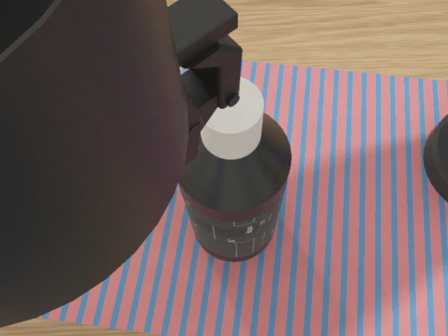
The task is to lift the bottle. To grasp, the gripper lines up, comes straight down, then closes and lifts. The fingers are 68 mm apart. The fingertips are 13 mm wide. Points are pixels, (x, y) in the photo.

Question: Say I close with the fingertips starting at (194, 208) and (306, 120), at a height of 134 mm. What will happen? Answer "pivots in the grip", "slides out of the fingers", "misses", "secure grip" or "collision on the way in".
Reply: slides out of the fingers
